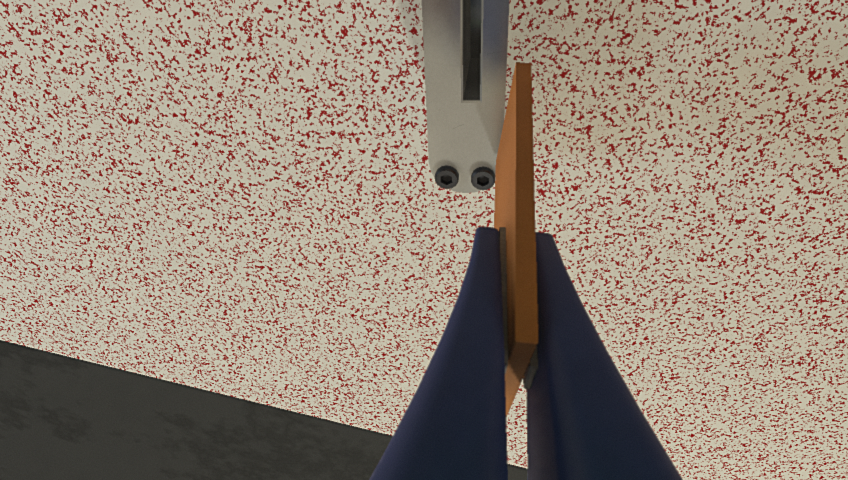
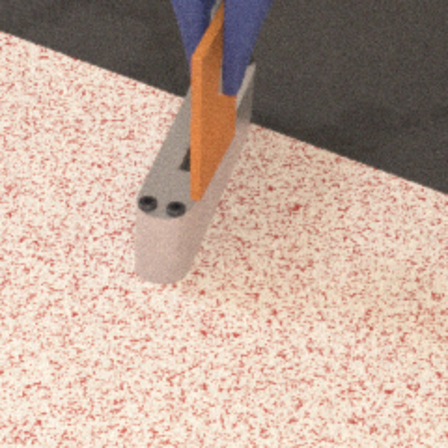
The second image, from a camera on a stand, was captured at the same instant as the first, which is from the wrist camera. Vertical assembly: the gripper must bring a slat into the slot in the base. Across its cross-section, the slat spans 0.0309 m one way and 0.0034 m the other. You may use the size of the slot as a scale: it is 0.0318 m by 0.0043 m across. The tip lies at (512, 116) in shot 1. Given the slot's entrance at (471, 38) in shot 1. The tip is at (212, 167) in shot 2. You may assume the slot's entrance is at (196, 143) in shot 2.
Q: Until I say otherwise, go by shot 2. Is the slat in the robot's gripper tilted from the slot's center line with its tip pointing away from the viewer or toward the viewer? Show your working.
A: If it were straight, the slat would be seen about 52° from end-on
It's seen about 39° from end-on
Its rear end leans 52 - 39 = 13° toward the viewer, so its tip points away from the viewer
Answer: Away
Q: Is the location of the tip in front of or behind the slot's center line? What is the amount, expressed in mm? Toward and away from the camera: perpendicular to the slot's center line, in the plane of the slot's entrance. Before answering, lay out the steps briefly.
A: Shot 2: tip at (212, 167), slot at (196, 143)
Shot 1: tip at (512, 116), slot at (471, 38)
Let g be the gap along the axis, d the offset away from shot 2's camera, and s the offset to the right in shot 2
s ≈ 6.0 mm
In shot 2 it looks -7.9 mm out along the axis: 0.79 g + 0.61 d = -7.9
In shot 1 it looks 16.0 mm out along the axis: 0.34 g - 0.86 d - 0.37 s = 16.0
Solving: g = 4.9 mm, d = -19.3 mm
Answer: In front, 19.3 mm
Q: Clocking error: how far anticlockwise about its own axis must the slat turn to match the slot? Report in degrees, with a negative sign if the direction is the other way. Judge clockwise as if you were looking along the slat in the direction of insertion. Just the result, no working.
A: 7
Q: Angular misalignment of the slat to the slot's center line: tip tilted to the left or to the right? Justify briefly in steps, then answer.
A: Tip at (212, 167)
50 mm back along its center line: (215, 67)
If it were straight, that would be at (222, 42)
The difference has a component of 5.3 px to the left
At about 3.17 px/mm, that's 5.3 / 3.17 = 1.7 mm
Its rear end leans asin(1.7 / 50) = 2° that way, so its tip points to the right
Answer: Right
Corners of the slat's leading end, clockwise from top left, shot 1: (515, 61), (531, 62), (508, 162), (495, 161)
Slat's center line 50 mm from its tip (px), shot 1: (510, 288)
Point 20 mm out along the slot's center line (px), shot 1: (465, 72)
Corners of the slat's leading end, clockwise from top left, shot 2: (225, 132), (234, 135), (199, 202), (190, 199)
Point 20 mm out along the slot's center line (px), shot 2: (200, 95)
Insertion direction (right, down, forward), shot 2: [0.07, 0.66, 0.75]
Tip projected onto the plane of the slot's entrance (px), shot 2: (211, 178)
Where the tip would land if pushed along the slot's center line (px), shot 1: (512, 107)
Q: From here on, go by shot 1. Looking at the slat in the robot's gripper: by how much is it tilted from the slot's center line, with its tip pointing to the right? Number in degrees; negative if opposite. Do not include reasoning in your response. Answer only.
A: -2
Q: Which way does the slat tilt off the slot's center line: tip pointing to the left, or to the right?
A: Left
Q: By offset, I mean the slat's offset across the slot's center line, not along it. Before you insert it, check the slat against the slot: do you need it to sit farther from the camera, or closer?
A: Closer
